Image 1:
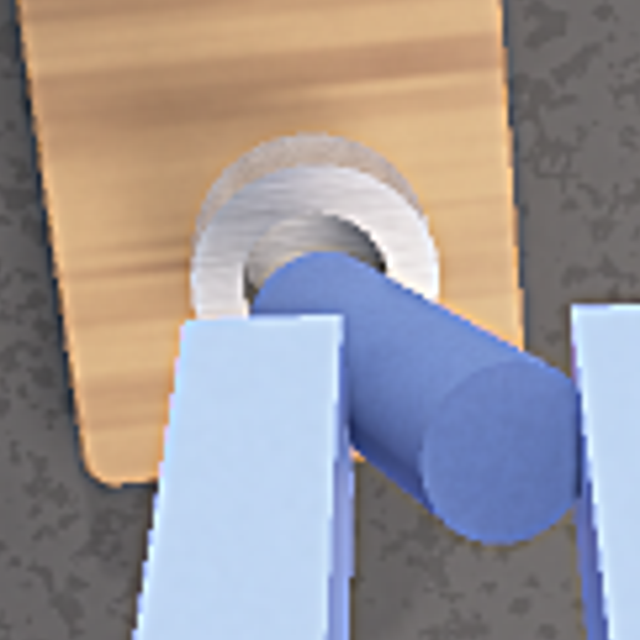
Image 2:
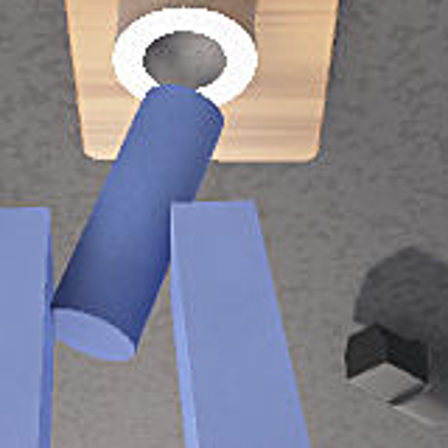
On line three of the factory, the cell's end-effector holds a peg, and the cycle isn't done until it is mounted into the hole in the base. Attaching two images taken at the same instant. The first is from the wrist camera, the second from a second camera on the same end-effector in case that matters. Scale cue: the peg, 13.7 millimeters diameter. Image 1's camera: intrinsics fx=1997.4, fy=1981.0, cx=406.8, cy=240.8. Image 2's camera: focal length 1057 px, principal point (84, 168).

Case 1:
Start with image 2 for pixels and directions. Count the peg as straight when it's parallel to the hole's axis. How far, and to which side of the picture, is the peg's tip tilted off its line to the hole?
17° to the right
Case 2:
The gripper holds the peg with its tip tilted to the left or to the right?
The tip is tilted to the right.
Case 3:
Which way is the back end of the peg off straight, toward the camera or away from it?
Away from the camera, by 6°.
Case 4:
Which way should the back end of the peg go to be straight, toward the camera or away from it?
Toward the camera, by 6°.
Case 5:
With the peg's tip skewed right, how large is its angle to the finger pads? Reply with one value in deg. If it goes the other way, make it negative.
22
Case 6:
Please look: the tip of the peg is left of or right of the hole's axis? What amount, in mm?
0 mm
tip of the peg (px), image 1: (320, 325)
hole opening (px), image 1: (315, 282)
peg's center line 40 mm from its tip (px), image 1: (502, 447)
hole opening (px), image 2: (184, 61)
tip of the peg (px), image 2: (183, 112)
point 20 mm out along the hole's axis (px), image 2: (181, 152)
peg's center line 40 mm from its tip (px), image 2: (92, 327)
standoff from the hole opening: 12 mm
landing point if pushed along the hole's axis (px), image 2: (184, 61)
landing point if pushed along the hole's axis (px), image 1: (315, 282)
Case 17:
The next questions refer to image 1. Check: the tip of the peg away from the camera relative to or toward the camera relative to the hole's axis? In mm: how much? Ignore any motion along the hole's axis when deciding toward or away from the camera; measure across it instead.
0 mm
